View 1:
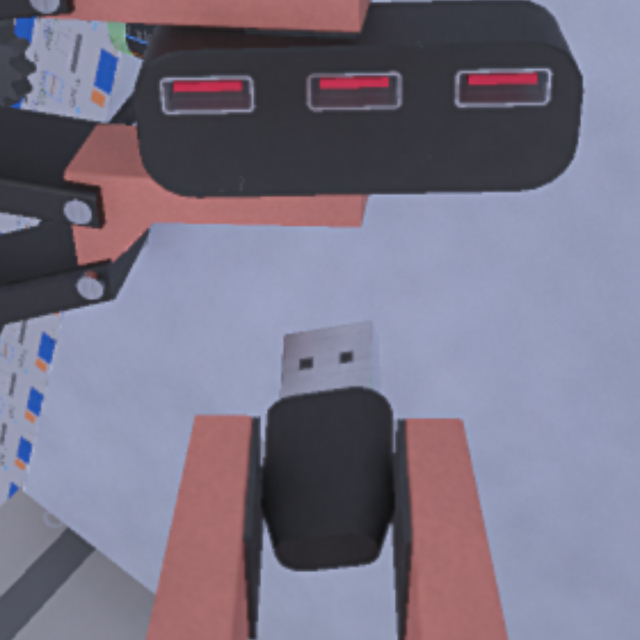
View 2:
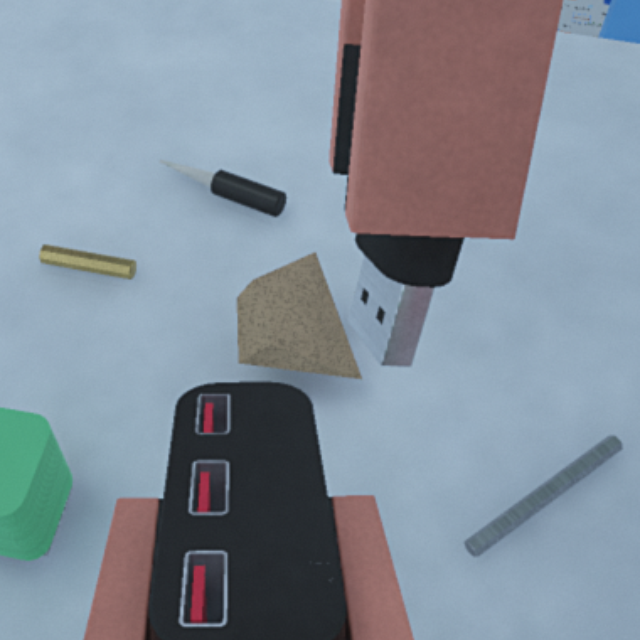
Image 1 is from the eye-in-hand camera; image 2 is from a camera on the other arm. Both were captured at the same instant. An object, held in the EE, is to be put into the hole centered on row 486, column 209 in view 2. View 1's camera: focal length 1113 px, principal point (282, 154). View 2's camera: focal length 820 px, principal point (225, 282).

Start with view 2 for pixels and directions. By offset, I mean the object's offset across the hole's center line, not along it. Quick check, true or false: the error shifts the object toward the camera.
True
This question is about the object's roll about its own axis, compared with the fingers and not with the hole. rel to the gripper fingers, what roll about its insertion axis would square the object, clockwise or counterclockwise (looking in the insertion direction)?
clockwise
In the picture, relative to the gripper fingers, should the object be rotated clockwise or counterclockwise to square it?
It should be rotated clockwise.
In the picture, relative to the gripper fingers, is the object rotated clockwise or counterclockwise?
It's rotated counterclockwise.
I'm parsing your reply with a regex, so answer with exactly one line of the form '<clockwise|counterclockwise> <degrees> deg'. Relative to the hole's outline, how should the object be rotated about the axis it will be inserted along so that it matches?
clockwise 14 deg
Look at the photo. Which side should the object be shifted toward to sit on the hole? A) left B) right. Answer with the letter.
A
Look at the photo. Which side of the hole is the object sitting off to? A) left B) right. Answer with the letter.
B
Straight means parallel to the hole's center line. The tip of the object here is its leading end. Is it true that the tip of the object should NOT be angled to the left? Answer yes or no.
yes
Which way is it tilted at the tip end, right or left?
left
